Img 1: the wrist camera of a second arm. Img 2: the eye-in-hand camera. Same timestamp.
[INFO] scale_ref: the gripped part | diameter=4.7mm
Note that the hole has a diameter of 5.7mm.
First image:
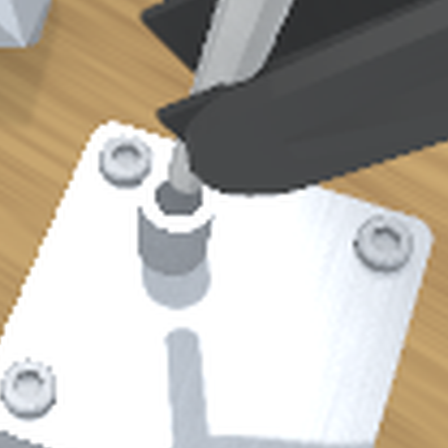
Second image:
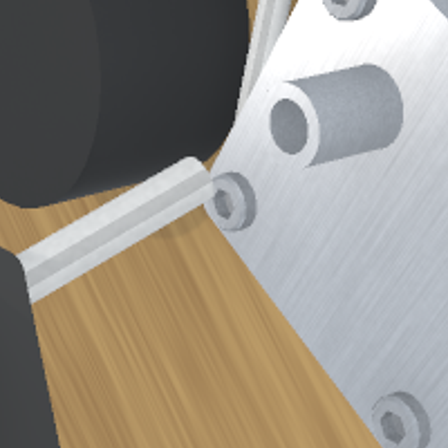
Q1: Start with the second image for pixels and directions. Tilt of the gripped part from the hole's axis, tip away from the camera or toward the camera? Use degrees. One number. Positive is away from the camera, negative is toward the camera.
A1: -9.8

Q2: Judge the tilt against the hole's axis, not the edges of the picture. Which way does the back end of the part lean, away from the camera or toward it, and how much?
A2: Away from the camera, 9.8 degrees.

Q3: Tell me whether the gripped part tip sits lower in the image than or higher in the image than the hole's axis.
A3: Lower

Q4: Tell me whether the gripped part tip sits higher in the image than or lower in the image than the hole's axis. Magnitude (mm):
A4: 3 mm lower

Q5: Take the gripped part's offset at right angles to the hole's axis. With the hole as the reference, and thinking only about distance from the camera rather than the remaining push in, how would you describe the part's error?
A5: Further from the camera than the target

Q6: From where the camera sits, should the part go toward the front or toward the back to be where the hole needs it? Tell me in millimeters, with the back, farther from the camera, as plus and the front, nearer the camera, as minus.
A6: -2 mm
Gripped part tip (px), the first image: [189, 171]
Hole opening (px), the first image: [178, 196]
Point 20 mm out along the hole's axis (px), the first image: [192, 100]
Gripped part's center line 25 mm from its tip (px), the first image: [214, 106]
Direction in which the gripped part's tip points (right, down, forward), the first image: [0.03, 0.19, 0.98]
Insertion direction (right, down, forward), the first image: [0.03, 0.48, 0.88]
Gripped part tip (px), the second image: [198, 177]
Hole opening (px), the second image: [288, 126]
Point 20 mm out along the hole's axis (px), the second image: [129, 164]
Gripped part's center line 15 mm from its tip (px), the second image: [75, 249]
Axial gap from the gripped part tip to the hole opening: 11 mm
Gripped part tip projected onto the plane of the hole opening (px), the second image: [284, 156]
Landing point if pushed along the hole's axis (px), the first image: [181, 221]

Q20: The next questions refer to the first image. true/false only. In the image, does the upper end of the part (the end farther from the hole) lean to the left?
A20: false

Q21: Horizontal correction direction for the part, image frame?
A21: left
